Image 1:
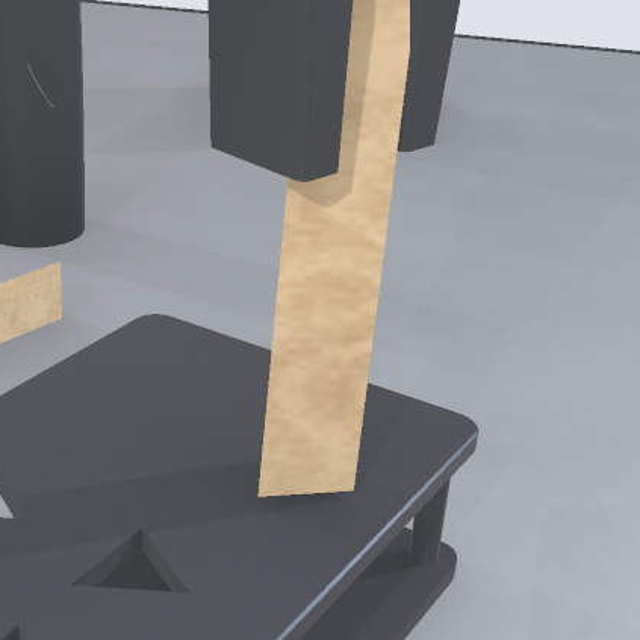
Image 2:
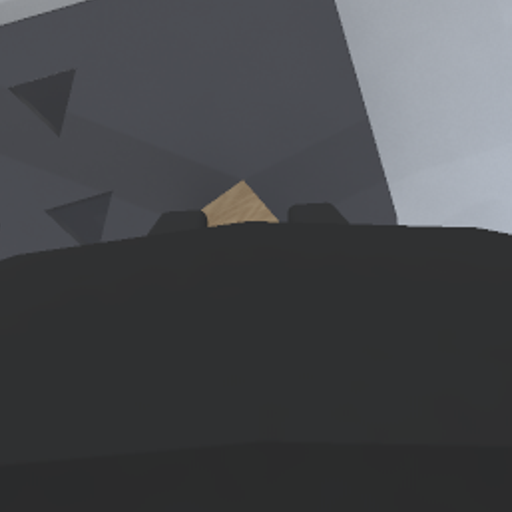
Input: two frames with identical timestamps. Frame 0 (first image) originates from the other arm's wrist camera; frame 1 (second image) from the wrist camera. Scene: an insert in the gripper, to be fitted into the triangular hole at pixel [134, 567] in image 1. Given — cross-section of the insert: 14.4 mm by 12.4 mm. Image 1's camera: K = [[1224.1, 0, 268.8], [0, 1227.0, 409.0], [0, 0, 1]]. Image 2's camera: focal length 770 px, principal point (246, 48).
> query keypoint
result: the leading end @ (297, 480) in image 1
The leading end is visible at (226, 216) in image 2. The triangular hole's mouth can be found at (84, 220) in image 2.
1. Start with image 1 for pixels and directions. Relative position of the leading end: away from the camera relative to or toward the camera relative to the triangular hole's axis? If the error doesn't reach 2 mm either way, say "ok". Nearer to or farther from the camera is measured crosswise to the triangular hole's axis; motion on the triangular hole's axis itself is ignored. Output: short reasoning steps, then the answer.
Image 1: leading end at (297, 480), triangular hole at (134, 567)
Image 2: leading end at (226, 216), triangular hole at (84, 220)
Let g be the gap along the axis, d the offset away from image 1's camera, and s the offset to the right in image 1
s ≈ 21.7 mm
In image 1 it looks 12.3 mm out along the axis: 0.79 g + 0.61 d - 0.05 s = 12.3
In image 2 it looks -18.7 mm out along the axis: 0.3 g - 0.95 d + 0.03 s = -18.7
Solving: g = 1.0 mm, d = 20.7 mm
Final answer: away
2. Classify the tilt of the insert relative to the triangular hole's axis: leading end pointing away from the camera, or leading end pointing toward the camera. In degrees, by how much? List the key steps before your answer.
If it were straight, the insert would be seen about 57° from end-on
It's seen about 64° from end-on
Its back end leans 64 - 57 = 7° away from the camera, so its leading end points toward the camera
Final answer: 7° toward
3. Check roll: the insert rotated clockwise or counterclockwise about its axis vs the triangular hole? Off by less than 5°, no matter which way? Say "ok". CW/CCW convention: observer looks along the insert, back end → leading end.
counterclockwise
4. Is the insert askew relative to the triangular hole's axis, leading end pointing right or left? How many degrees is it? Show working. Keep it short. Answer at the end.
Leading end at (297, 480)
30 mm back along its center line: (318, 281)
If it were straight, that would be at (313, 290)
The difference has a component of 6.5 px right
At about 7.48 px/mm, that's 6.5 / 7.48 = 0.9 mm
Its back end leans asin(0.9 / 30) = 2° that way, so its leading end points left
Final answer: 2° left
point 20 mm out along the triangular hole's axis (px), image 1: (134, 435)
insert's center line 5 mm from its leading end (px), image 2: (228, 220)
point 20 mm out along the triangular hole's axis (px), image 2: (62, 246)
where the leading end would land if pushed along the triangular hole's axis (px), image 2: (226, 214)
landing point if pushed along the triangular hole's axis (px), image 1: (296, 486)
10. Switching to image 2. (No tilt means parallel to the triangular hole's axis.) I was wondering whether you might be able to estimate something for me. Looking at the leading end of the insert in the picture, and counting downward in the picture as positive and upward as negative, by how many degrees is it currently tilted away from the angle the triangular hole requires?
+4°
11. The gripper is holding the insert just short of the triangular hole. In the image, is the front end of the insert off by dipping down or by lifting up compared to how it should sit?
down
